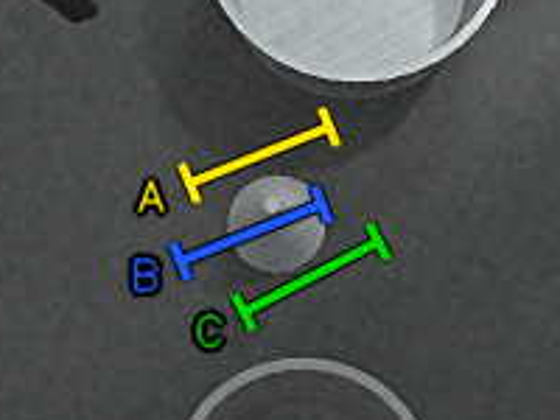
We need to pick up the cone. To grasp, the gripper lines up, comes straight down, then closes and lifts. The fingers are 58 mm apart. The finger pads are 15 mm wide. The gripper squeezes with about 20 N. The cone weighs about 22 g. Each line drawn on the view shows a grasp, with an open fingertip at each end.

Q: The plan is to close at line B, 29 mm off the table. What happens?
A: It's held firmly, and lifts cleanly.
